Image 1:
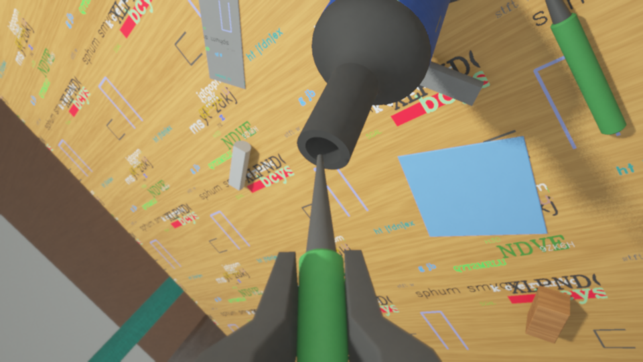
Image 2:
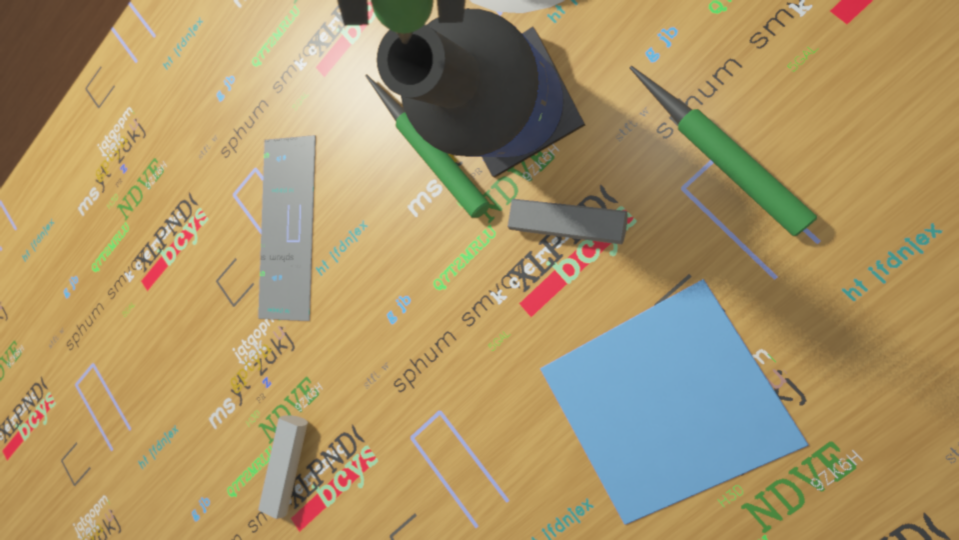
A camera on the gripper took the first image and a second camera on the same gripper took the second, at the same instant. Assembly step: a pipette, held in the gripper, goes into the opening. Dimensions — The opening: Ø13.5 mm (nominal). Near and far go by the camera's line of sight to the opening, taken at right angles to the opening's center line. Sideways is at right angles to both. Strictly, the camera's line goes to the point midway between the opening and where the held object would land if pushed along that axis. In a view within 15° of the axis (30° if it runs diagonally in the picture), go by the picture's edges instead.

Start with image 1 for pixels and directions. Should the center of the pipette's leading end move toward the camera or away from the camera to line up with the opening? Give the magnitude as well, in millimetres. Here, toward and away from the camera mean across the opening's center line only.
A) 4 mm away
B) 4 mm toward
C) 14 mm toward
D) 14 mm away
A
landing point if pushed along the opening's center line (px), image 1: (325, 144)
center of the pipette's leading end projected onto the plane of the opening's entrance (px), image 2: (413, 44)
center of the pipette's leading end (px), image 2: (405, 40)
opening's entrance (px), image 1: (323, 150)

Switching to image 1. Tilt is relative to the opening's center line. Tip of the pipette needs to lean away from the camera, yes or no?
No
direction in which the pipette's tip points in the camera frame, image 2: [-0.10, -0.17, 0.98]
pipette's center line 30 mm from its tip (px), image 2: (403, 10)
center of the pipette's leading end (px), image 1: (320, 156)
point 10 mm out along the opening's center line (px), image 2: (396, 53)
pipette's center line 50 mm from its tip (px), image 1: (321, 302)

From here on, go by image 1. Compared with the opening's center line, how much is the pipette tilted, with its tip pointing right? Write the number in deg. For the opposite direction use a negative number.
-19.5
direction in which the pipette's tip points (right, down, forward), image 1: [-0.01, -0.80, 0.60]
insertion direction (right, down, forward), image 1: [0.34, -0.76, 0.56]
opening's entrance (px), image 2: (409, 59)

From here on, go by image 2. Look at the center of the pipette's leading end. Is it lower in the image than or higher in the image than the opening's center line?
higher

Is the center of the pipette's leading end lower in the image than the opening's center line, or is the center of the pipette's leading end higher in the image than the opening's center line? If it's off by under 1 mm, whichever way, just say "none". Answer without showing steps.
higher
